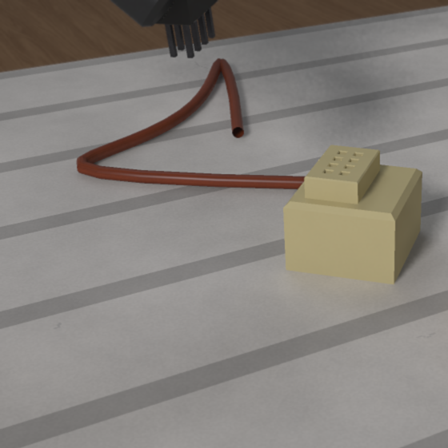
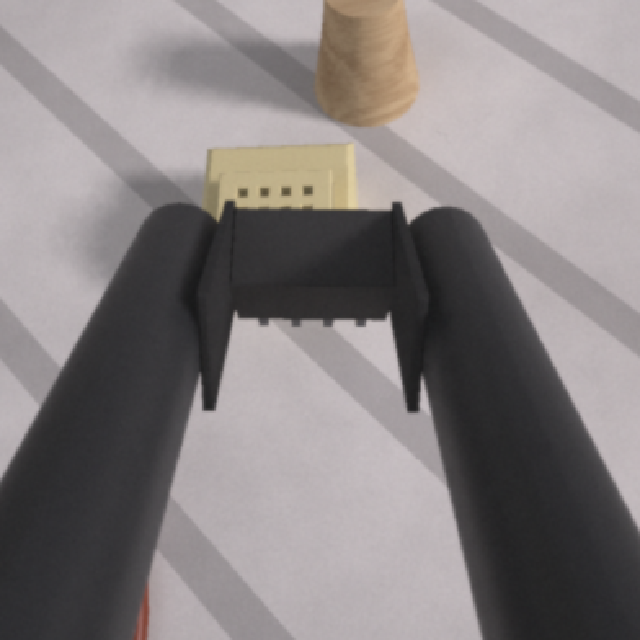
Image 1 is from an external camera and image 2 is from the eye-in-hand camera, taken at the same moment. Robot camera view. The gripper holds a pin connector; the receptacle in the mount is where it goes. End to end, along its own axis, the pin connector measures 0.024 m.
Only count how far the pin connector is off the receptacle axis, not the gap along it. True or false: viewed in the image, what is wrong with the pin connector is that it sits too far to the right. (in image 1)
False
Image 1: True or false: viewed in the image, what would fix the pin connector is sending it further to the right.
True
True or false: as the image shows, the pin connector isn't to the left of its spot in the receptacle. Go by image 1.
False
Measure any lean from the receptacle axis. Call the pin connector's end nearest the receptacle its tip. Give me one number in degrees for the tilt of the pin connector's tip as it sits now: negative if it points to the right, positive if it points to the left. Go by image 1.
-4°
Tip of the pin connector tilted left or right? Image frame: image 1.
Right
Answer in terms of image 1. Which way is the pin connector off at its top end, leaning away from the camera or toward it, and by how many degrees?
Toward the camera, 4°
